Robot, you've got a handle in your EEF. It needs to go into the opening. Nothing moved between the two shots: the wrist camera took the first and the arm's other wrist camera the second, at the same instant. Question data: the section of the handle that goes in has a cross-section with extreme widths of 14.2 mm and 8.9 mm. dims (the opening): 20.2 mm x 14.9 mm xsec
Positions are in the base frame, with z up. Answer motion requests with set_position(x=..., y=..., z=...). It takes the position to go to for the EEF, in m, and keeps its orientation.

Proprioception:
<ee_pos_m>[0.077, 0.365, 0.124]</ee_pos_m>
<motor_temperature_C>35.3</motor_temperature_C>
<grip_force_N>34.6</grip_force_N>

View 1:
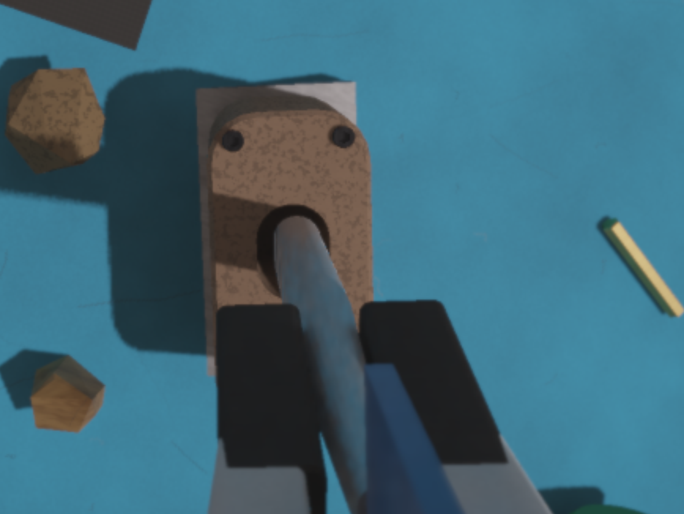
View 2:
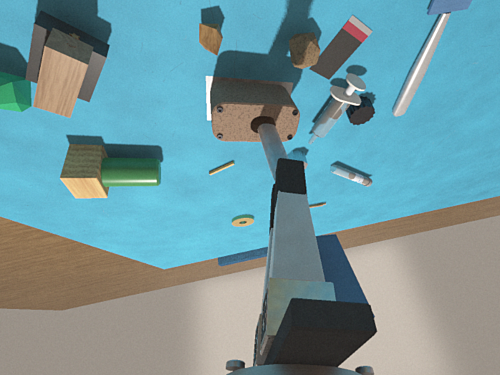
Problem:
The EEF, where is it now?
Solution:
[0.077, 0.365, 0.124]

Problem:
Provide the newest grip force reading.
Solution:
34.6 N
